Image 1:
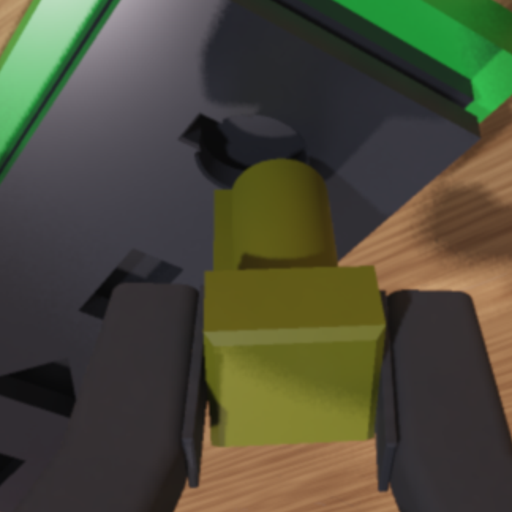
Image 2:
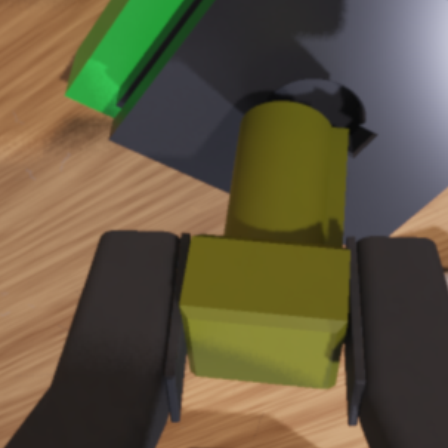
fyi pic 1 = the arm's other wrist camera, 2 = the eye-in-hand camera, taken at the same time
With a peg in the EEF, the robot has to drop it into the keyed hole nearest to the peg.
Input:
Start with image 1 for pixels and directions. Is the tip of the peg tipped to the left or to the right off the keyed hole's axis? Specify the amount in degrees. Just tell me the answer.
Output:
Left, 5 degrees
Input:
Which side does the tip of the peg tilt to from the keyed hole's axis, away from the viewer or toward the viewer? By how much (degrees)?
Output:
Away, 9 degrees
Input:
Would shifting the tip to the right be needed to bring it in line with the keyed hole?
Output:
No
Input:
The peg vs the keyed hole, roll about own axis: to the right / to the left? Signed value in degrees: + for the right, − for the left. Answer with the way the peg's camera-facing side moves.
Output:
-33
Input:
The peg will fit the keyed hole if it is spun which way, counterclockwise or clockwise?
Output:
clockwise
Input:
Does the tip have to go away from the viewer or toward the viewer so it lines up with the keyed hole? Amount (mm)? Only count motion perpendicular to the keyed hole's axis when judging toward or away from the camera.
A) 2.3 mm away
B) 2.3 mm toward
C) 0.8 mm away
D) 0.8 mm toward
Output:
B
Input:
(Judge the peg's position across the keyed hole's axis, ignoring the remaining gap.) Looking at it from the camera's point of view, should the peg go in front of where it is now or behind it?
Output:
front
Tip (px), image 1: x=279, y=196
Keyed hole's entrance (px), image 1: x=252, y=157
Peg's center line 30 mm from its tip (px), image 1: x=293, y=376
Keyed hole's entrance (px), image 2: x=312, y=119
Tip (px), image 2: x=286, y=129
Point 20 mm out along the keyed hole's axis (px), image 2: x=317, y=229
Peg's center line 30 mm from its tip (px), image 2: x=264, y=335
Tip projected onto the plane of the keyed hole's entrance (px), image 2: x=286, y=106
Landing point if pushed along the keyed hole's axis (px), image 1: x=280, y=170
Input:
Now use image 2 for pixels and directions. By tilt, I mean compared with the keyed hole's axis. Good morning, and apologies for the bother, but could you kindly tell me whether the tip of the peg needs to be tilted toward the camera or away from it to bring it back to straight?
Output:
Away
